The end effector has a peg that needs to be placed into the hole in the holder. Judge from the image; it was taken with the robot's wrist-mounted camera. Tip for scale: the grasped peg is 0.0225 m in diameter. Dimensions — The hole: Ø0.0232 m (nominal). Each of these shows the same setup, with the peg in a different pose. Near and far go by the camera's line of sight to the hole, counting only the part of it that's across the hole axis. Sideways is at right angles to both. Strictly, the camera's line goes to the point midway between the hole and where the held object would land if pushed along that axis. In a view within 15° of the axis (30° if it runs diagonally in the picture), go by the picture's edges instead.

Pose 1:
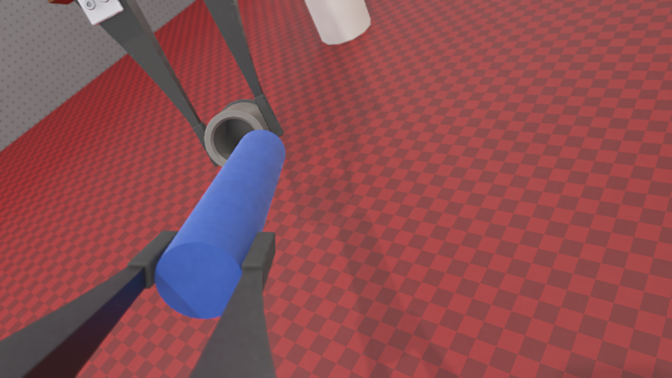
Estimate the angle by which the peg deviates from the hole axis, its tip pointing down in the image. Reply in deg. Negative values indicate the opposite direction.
-3.5
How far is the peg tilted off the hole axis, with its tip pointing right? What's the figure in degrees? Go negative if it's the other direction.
-0.1

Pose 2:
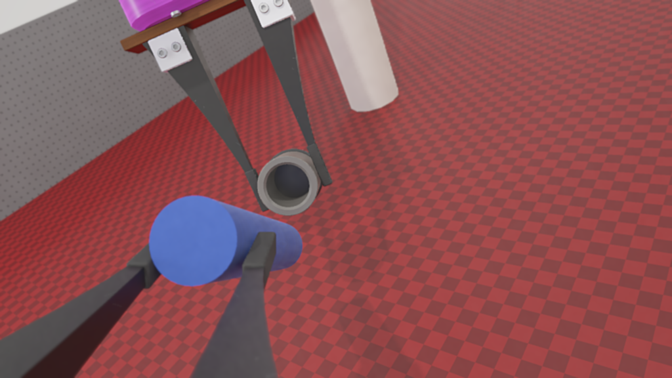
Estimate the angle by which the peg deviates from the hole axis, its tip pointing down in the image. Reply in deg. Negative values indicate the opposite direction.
16.2
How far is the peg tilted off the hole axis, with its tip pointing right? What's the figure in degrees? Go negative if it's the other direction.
3.3

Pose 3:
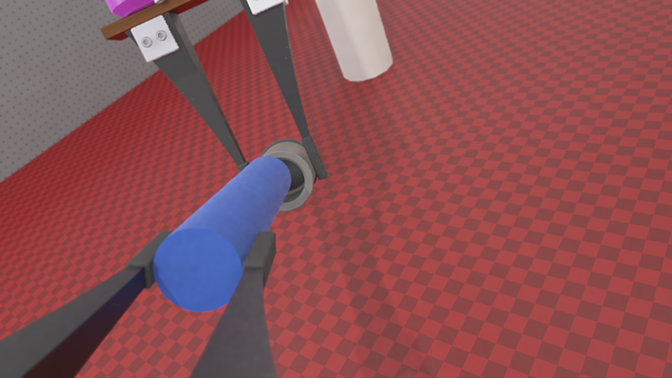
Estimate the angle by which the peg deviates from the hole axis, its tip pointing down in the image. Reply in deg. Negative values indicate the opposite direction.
1.2
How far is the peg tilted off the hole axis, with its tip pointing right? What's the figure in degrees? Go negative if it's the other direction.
1.1

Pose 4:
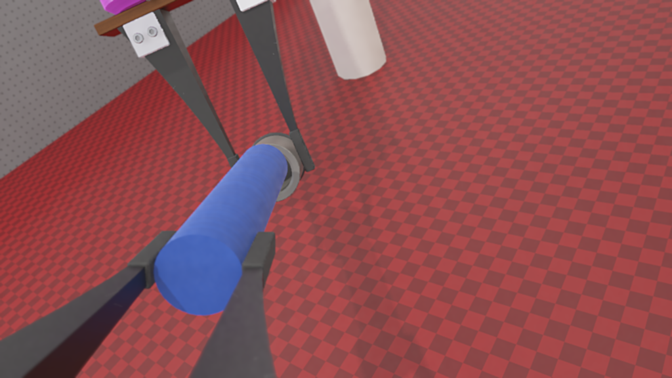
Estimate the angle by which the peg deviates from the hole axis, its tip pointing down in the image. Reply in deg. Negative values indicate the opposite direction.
-2.6
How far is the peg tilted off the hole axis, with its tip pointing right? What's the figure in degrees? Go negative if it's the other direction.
0.2

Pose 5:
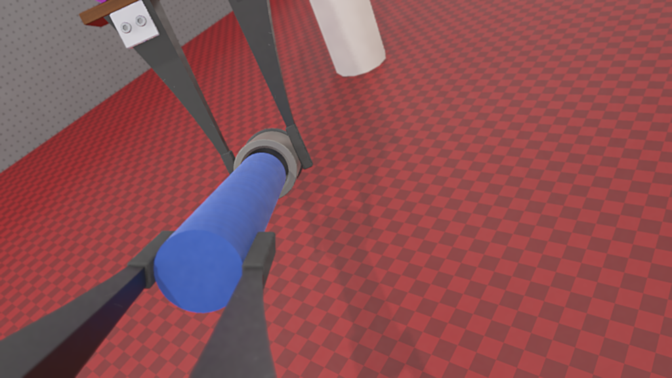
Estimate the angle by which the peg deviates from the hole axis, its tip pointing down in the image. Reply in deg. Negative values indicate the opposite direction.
0.1
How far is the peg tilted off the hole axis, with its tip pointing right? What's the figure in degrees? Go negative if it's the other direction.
-0.2

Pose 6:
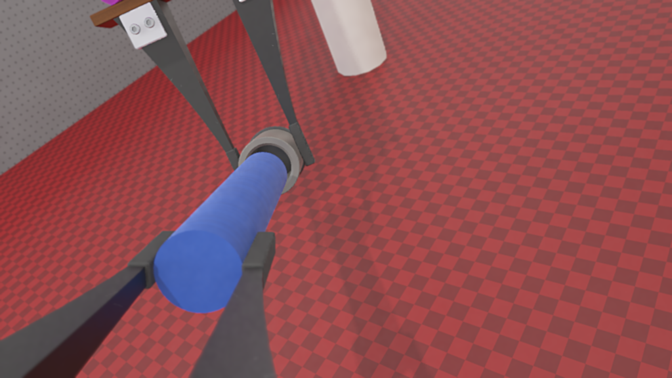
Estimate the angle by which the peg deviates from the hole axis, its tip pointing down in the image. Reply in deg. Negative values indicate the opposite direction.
0.0
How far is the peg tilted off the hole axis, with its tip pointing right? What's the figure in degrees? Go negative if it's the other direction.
0.0

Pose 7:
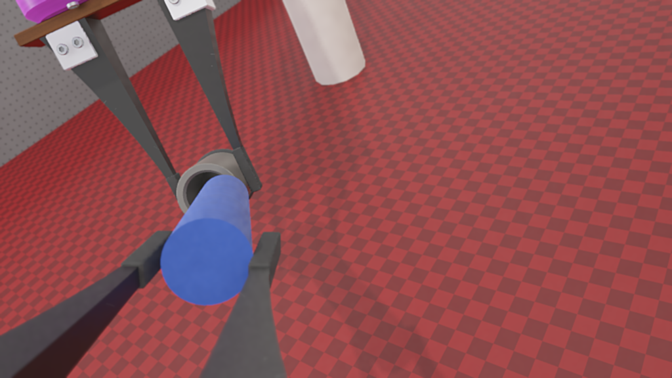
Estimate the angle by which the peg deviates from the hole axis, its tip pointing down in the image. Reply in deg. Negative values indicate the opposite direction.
6.7
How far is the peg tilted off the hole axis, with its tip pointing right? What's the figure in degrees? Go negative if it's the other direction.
-10.8

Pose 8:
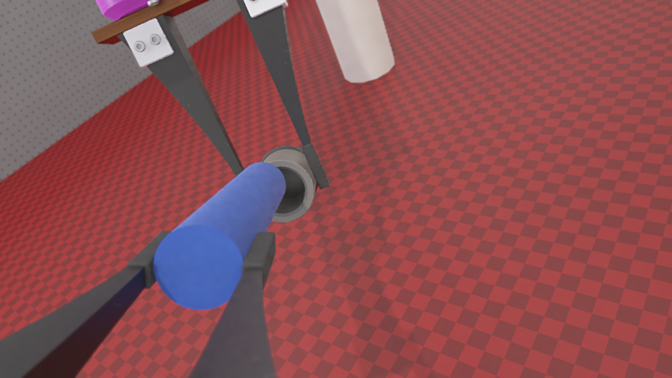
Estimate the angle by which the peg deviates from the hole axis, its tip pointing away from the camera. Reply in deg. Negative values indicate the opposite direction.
3.0
